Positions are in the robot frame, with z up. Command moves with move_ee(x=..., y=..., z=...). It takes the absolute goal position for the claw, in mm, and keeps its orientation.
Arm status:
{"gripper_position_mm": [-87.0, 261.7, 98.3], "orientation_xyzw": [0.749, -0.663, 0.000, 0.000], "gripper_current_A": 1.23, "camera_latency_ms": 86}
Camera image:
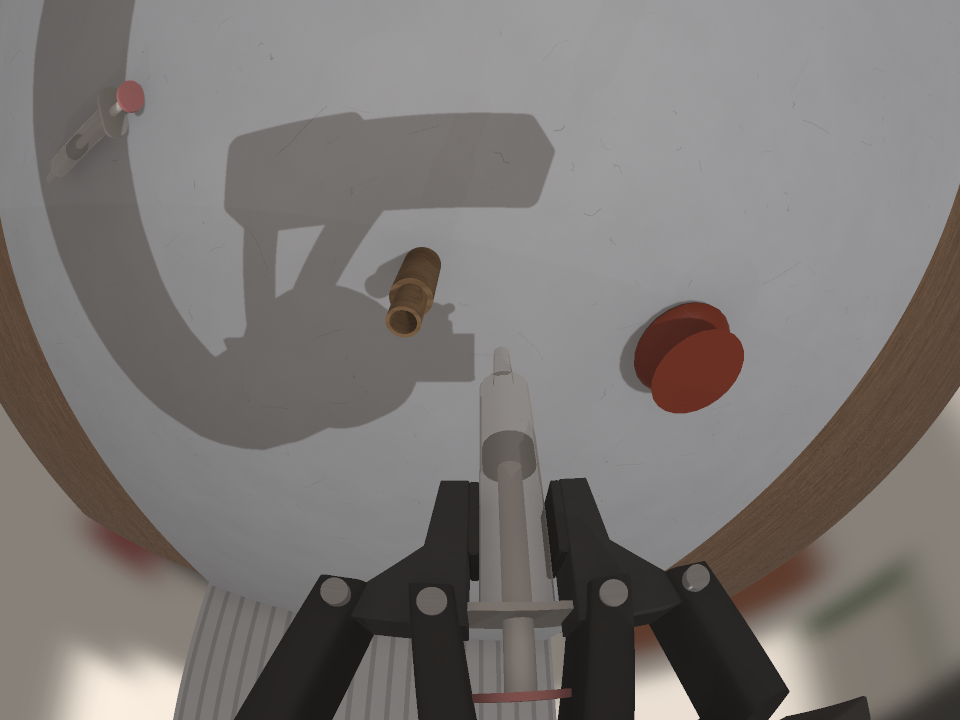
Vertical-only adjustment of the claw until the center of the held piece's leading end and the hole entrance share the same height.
move_ee(x=-87.0, y=261.7, z=96.9)

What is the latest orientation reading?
[0.749, -0.663, 0.000, 0.000]
